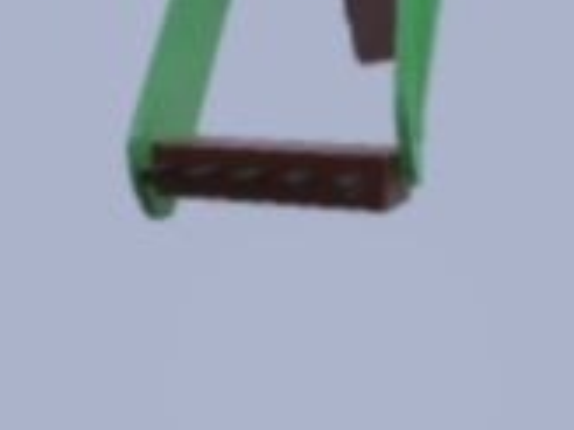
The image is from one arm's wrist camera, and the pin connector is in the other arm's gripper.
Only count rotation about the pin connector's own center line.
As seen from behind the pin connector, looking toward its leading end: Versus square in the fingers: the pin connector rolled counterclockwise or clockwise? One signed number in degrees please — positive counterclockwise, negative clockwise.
+9.8

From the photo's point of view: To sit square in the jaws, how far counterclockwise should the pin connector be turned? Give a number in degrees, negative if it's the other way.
+9.8

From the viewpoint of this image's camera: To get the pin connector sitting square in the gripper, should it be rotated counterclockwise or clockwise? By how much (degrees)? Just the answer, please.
counterclockwise, 9.8°
